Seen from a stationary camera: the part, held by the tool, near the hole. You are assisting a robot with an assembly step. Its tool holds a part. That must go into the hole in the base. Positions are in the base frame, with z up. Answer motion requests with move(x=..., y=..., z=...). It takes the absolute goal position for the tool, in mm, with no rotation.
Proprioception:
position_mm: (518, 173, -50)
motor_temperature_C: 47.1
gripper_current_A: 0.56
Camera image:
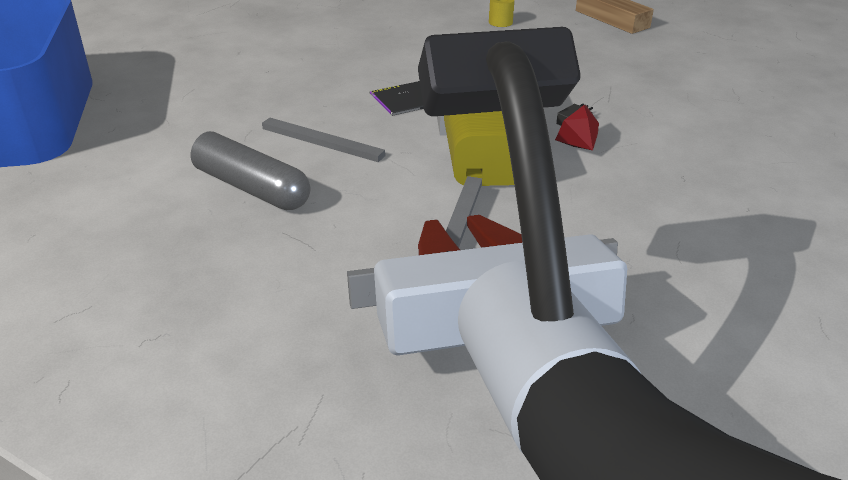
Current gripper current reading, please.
0.56 A
